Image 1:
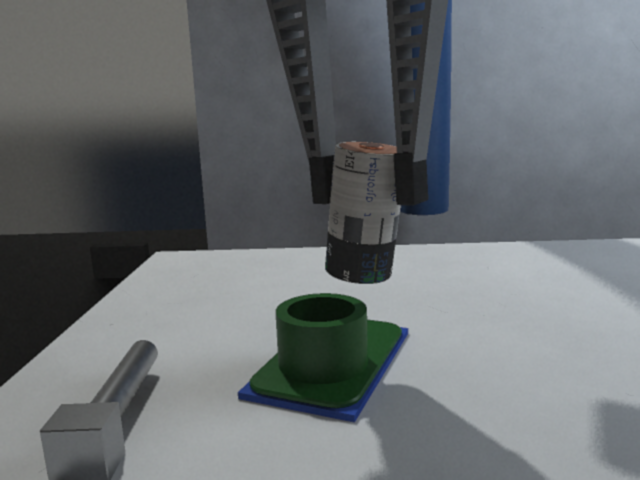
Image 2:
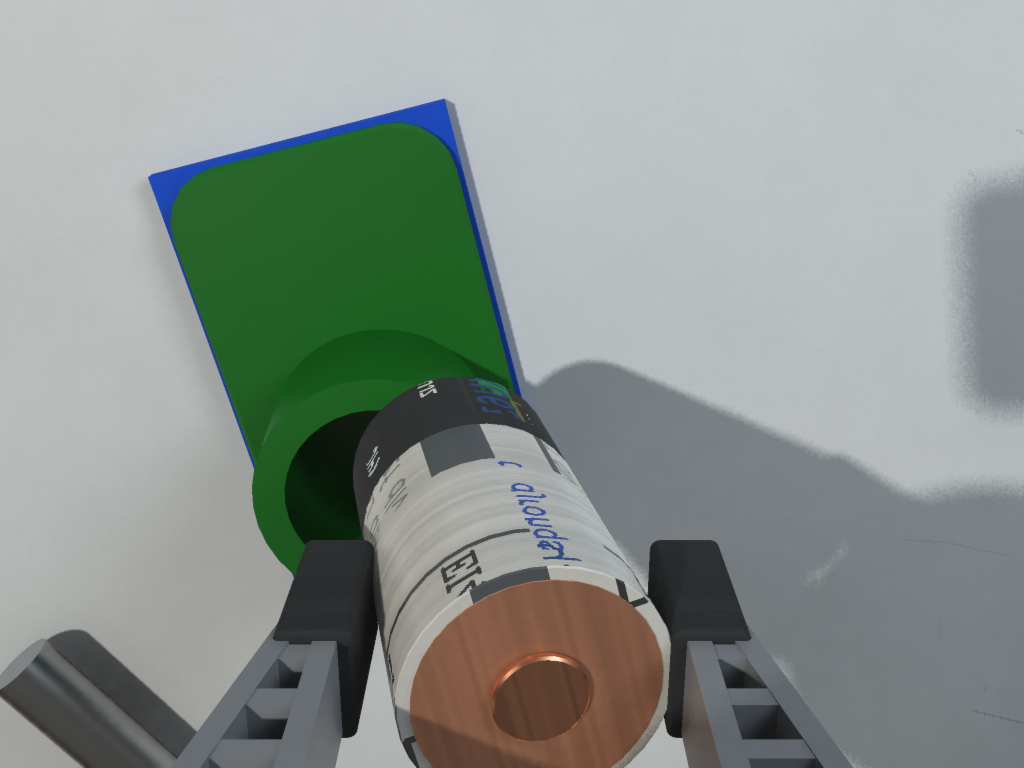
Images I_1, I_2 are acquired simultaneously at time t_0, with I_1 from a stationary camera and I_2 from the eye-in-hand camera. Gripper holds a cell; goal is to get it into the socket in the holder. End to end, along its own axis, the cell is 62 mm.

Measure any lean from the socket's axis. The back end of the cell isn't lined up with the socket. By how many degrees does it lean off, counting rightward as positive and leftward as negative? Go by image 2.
+8°

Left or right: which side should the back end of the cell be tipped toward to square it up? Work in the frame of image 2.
Left

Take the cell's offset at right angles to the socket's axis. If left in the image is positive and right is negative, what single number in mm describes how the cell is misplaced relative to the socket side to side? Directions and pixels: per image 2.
-13 mm

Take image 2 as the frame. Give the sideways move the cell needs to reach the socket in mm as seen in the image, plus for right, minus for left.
-13 mm

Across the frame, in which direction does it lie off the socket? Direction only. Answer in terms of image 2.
right

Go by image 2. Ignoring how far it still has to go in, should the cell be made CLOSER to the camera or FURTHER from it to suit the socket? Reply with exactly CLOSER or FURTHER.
FURTHER
